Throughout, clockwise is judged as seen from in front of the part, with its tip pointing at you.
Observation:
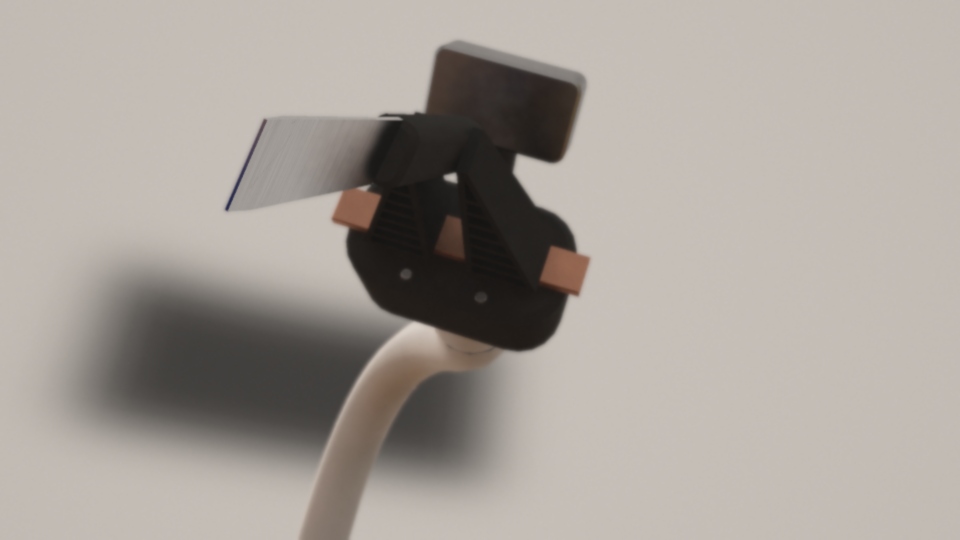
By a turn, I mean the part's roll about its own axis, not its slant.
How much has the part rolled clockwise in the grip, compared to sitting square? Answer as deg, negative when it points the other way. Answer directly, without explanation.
+13
